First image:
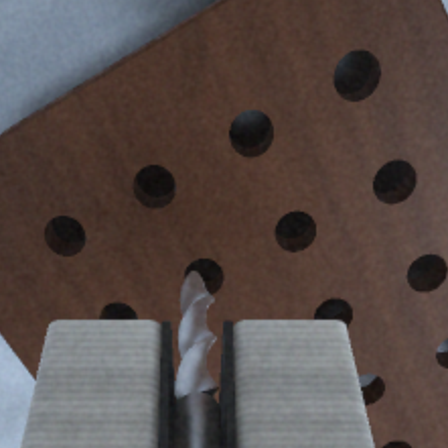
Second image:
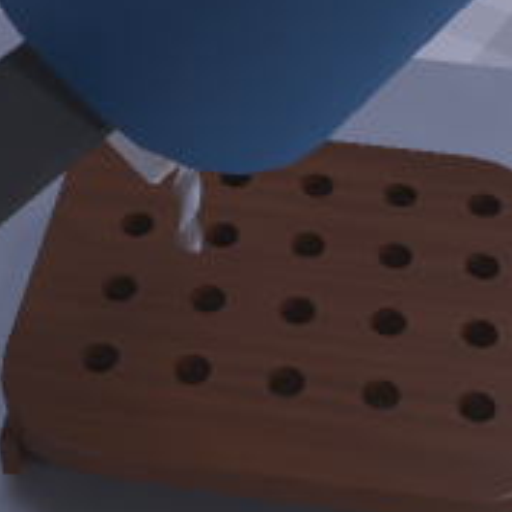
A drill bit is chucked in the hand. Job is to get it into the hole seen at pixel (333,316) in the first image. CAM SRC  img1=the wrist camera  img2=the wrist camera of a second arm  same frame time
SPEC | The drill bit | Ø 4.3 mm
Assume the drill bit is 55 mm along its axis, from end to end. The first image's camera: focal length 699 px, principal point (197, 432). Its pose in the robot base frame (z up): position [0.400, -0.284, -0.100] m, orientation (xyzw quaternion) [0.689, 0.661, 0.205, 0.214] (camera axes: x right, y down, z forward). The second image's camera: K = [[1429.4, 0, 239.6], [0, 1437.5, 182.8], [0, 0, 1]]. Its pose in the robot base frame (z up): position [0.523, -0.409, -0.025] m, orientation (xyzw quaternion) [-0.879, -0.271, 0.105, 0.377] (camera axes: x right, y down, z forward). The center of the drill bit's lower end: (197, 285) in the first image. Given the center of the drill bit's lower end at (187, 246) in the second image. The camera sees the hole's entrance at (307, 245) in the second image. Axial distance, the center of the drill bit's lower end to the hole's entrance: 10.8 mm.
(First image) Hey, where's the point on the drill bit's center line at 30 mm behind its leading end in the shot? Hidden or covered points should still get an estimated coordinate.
(197, 409)
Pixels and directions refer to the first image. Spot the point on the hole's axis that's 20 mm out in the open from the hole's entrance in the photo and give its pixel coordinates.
(359, 385)
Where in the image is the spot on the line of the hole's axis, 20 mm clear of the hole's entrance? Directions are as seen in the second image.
(314, 155)
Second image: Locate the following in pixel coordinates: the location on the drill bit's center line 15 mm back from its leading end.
(186, 174)
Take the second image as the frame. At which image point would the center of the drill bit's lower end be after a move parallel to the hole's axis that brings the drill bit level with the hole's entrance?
(188, 293)
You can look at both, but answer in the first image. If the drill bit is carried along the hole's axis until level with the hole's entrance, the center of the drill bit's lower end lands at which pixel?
(197, 255)
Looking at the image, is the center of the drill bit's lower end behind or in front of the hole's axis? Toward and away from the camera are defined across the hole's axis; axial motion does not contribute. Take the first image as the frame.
in front
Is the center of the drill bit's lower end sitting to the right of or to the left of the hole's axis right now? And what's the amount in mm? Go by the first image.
left, 17 mm
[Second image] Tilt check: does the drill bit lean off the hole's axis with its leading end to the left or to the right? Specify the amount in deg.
right, 1°
